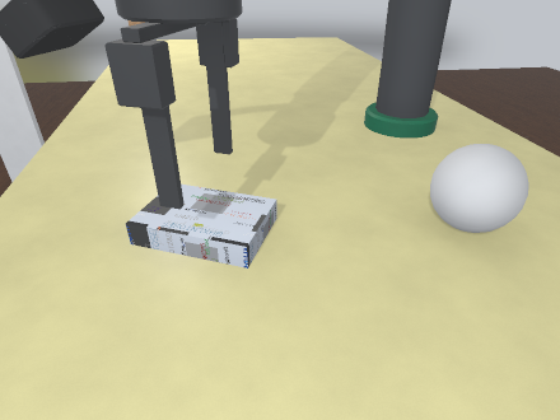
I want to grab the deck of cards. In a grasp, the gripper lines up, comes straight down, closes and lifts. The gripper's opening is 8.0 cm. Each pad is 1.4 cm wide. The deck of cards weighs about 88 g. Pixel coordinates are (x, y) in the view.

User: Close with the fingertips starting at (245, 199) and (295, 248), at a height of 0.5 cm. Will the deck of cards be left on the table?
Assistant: Yes.
